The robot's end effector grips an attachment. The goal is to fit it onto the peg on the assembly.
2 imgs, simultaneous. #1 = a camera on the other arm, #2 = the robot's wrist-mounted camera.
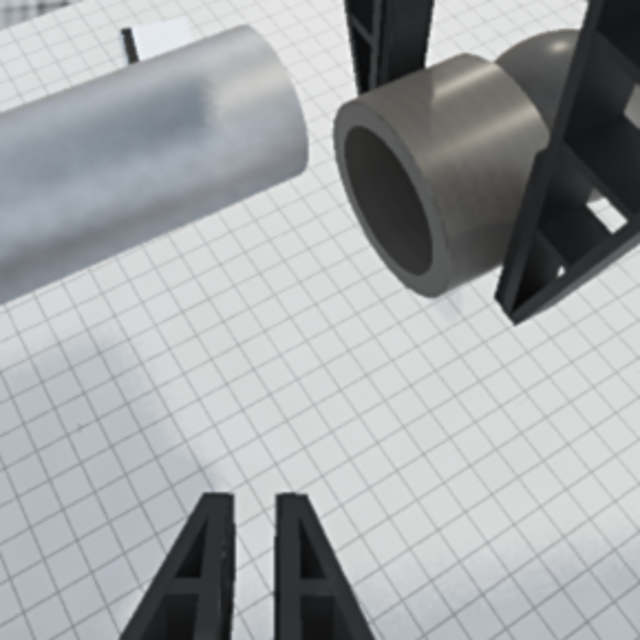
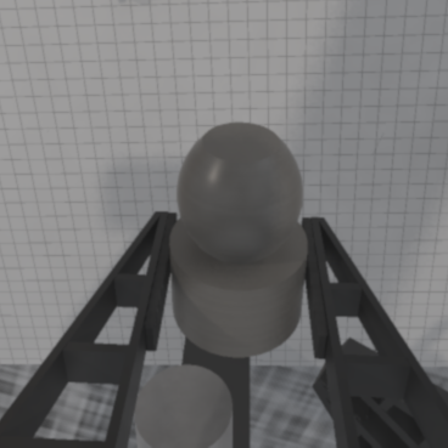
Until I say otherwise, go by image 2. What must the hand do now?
Swing the attachment's tail end 2.7 degrees farther from the camera, pivoting on its leading end. Shift the attachment 14.0 mm left and 17.7 mm closer to the camera. Then slide it straight on.

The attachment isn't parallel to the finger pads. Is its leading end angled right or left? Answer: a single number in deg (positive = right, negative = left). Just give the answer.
0.0
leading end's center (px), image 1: (386, 200)
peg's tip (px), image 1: (267, 101)
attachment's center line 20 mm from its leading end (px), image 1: (489, 152)
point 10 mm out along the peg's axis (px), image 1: (326, 77)
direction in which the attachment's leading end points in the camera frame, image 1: [-0.88, 0.37, -0.29]
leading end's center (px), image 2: (236, 302)
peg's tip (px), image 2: (183, 406)
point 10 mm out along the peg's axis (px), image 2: (182, 376)
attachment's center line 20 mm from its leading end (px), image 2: (238, 242)
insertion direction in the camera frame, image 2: [0.01, 0.92, 0.38]
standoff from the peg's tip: 14.8 mm
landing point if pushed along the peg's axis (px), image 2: (236, 344)
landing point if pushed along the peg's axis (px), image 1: (305, 238)
